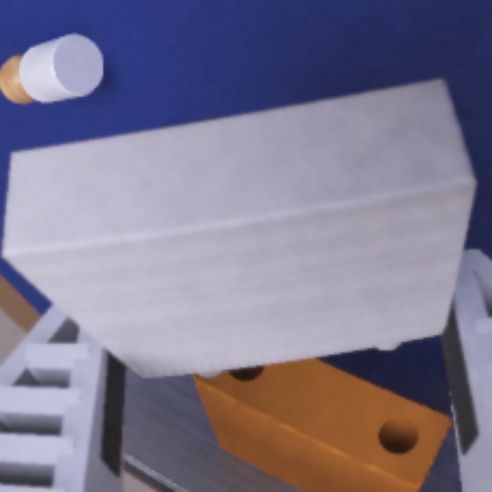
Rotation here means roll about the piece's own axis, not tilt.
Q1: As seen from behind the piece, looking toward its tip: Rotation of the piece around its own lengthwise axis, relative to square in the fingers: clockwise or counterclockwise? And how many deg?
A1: Counterclockwise, 3 degrees
